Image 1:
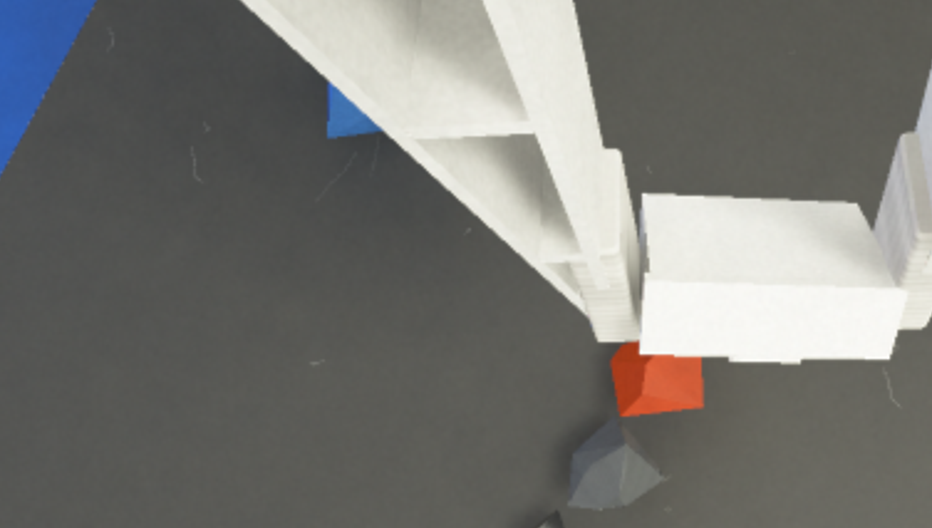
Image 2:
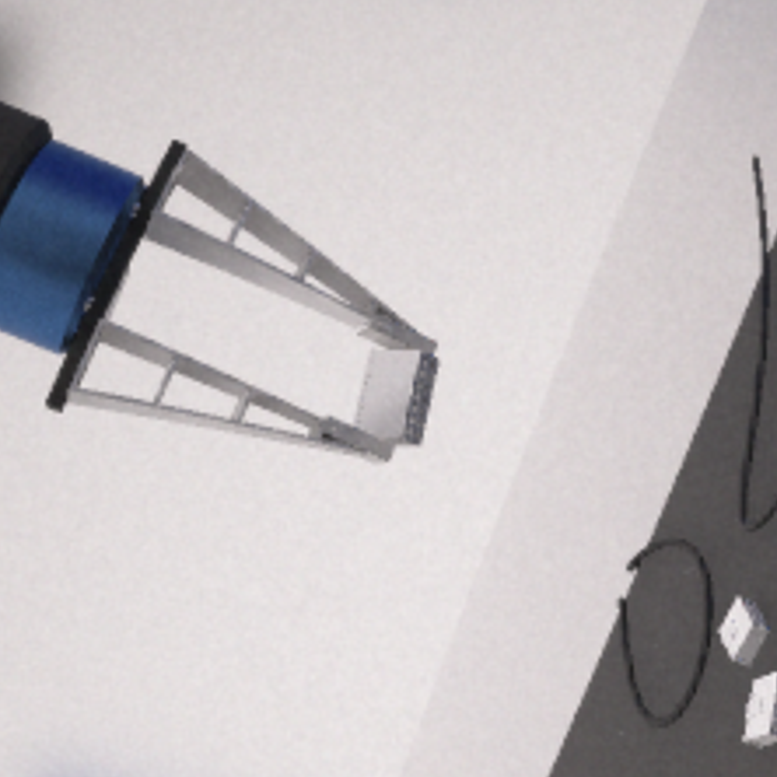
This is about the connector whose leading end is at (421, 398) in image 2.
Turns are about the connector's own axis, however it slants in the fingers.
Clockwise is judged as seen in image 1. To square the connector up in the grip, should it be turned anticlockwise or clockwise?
anticlockwise
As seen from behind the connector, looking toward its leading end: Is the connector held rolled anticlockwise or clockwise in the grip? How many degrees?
9° clockwise
